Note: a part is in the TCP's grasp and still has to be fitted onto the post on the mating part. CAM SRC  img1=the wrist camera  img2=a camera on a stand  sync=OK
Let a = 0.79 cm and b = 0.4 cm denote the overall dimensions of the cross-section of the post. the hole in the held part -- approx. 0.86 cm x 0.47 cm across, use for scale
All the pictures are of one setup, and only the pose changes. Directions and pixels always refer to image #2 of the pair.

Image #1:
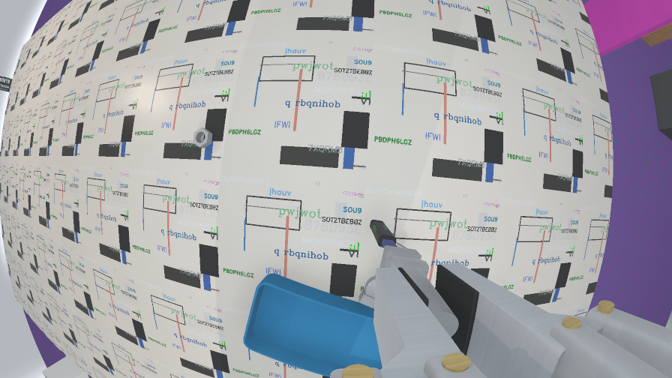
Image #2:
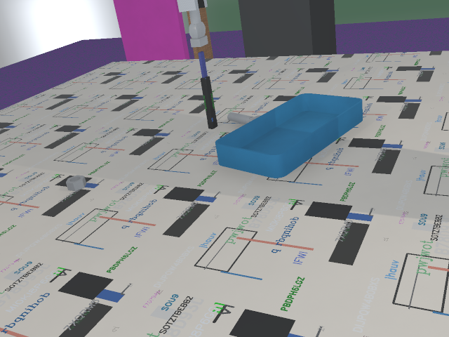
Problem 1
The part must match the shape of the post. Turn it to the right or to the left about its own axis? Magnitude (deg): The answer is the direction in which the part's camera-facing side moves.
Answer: 0°

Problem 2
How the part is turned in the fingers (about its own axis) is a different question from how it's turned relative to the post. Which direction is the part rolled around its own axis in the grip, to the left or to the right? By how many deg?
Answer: left, 10°

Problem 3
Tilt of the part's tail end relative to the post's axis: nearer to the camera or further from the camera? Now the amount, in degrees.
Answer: 0°
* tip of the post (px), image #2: (200,51)
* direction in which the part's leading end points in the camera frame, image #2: [0.14, 0.90, 0.42]

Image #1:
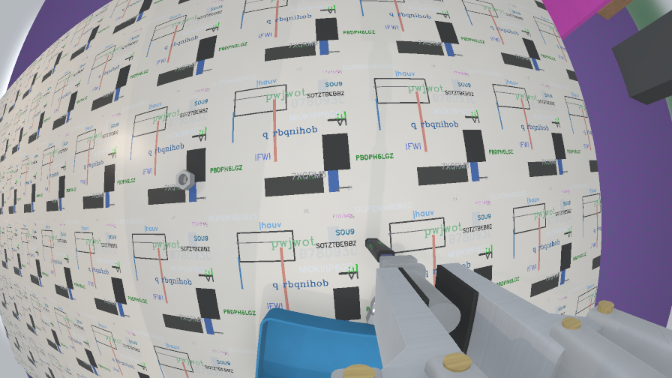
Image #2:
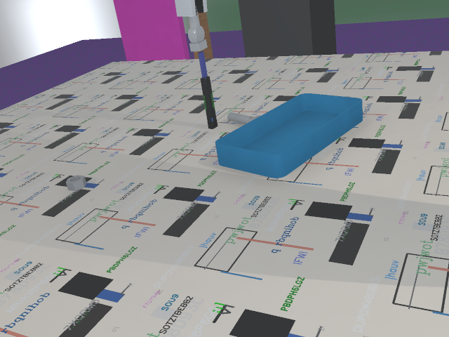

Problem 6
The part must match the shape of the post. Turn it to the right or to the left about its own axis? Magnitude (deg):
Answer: left, 1°

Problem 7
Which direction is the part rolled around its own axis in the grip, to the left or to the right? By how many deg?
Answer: 0°

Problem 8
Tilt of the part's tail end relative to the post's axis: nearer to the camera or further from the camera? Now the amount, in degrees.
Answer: nearer, 1°
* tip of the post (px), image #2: (200,51)
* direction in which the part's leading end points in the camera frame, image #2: [0.16, 0.88, 0.44]

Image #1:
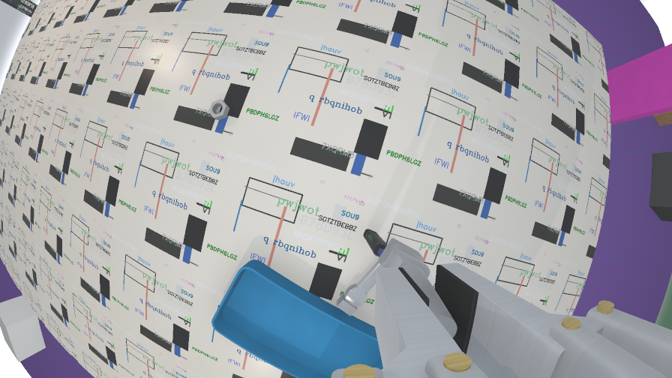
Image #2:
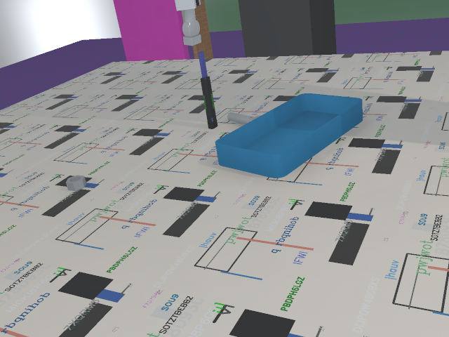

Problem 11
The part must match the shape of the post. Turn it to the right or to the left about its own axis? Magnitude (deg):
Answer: right, 6°

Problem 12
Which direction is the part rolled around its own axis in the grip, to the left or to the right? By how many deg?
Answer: left, 29°

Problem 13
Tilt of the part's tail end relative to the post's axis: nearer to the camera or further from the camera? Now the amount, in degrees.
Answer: nearer, 4°
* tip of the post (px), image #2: (200,51)
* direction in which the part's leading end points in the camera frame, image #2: [0.06, 0.87, 0.48]

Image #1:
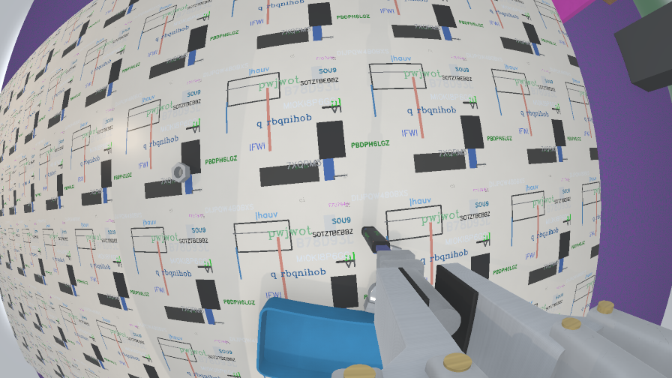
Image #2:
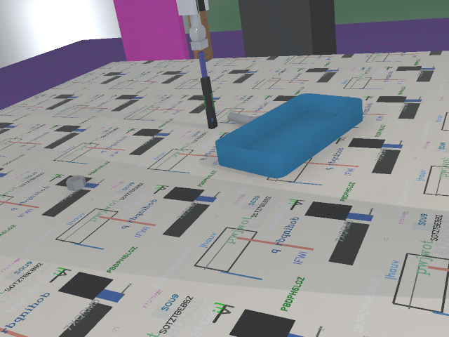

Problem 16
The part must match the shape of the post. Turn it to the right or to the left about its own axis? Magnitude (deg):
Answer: 0°

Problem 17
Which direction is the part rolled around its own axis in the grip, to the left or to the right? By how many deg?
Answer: 0°

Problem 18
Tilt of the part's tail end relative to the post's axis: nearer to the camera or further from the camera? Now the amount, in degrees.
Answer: 0°
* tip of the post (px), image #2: (200,51)
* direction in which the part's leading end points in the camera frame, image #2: [0.14, 0.90, 0.42]
